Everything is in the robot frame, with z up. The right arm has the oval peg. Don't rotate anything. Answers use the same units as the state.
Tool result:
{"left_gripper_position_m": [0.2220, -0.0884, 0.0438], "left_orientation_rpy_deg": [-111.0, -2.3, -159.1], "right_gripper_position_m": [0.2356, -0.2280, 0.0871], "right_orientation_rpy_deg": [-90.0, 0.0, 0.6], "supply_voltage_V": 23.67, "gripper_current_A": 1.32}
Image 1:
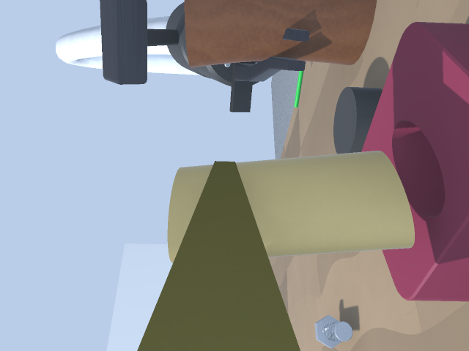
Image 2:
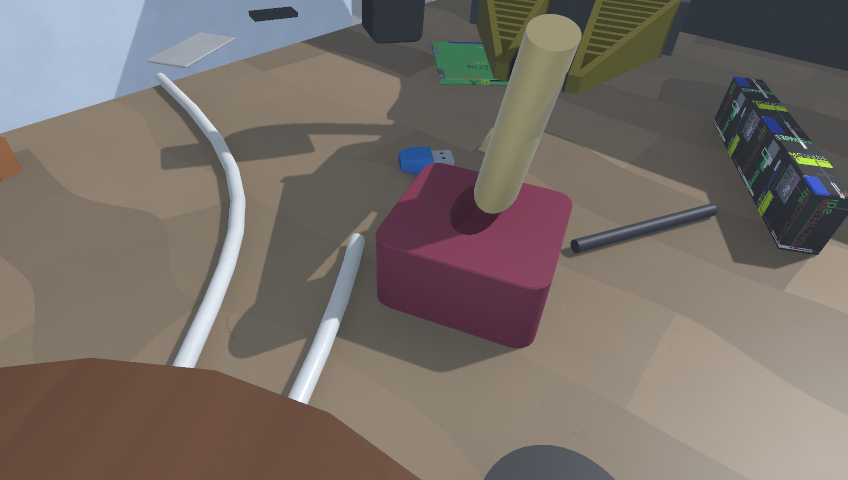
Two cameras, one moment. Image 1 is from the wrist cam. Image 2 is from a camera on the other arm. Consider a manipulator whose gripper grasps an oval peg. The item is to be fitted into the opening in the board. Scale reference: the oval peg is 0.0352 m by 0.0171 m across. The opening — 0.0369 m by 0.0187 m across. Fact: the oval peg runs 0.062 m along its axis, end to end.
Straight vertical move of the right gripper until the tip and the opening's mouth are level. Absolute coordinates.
[0.2356, -0.2280, 0.0801]
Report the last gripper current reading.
1.32 A
